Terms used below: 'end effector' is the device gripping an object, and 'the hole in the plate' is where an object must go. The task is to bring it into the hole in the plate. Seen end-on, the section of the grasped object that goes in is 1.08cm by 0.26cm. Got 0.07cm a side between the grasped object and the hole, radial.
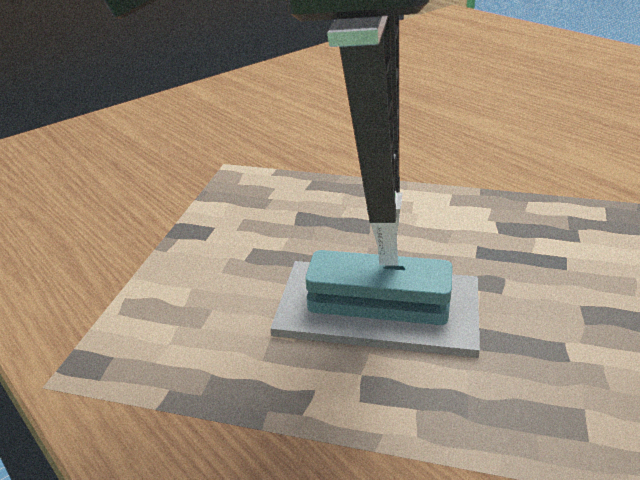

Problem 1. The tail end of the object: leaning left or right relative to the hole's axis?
left
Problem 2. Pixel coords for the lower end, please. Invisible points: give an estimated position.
(388, 264)
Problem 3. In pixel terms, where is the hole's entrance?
(394, 267)
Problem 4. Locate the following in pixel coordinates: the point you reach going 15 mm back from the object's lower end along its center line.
(387, 242)
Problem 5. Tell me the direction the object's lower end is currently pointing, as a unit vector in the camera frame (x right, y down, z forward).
[0.11, 0.82, 0.57]
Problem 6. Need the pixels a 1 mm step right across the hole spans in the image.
1.8
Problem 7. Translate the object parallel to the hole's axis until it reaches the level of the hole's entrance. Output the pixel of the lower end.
(388, 267)
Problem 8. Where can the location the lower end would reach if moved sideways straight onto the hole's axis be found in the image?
(394, 263)
